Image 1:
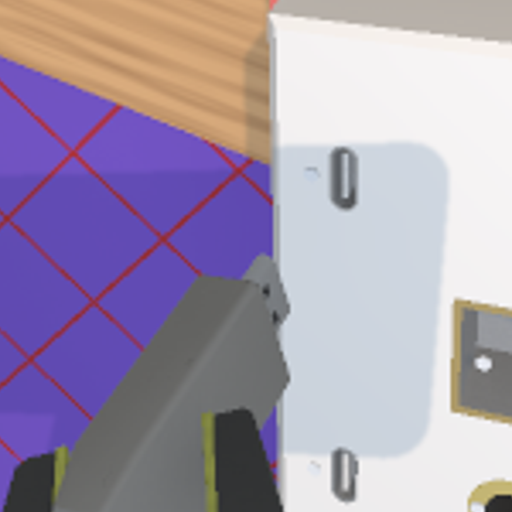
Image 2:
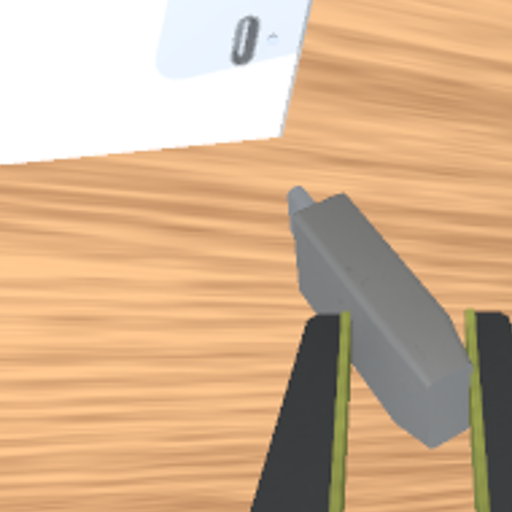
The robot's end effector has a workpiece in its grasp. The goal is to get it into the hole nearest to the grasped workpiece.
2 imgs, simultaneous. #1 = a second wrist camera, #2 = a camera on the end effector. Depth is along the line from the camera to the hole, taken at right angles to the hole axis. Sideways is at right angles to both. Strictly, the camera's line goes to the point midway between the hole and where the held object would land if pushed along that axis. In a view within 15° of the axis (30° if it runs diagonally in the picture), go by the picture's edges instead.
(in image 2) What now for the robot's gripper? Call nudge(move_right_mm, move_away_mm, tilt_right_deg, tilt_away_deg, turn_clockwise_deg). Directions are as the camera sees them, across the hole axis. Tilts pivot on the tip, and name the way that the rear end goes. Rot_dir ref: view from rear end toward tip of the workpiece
nudge(2.5, -4.1, -11, 4, 12)
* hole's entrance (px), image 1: (343, 178)
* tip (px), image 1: (274, 283)
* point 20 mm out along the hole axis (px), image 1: (299, 265)
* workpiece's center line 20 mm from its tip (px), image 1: (186, 415)
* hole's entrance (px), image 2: (245, 41)
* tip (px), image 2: (296, 209)
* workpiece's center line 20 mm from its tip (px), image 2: (371, 305)
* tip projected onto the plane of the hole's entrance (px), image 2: (237, 66)
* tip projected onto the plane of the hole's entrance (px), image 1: (347, 146)
